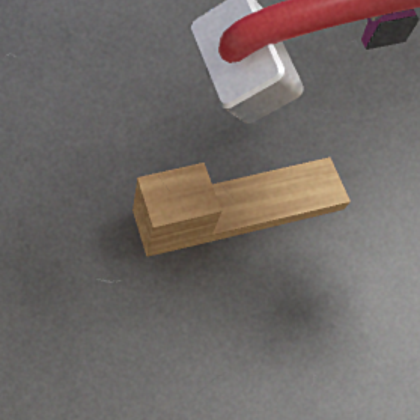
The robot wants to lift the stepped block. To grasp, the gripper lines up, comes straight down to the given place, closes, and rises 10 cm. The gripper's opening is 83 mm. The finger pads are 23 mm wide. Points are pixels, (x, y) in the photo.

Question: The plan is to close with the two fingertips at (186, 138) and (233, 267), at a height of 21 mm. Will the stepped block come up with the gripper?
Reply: Yes.
